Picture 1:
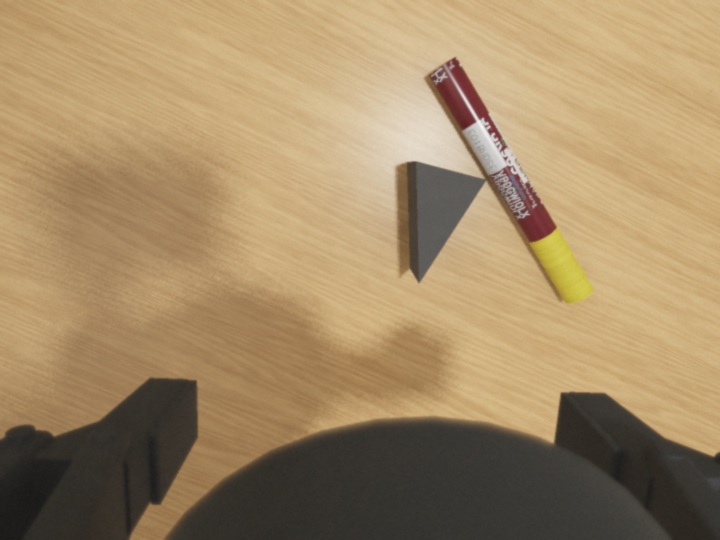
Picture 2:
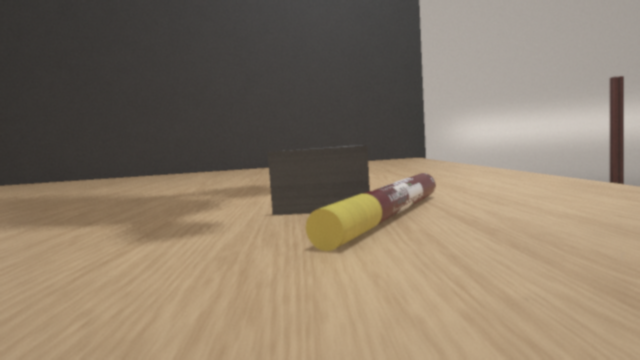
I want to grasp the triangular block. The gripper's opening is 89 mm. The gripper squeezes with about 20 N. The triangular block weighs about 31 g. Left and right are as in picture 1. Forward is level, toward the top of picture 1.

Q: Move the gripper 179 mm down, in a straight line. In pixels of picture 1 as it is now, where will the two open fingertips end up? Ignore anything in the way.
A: (286, 266) and (435, 272)

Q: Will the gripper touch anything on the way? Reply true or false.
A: true
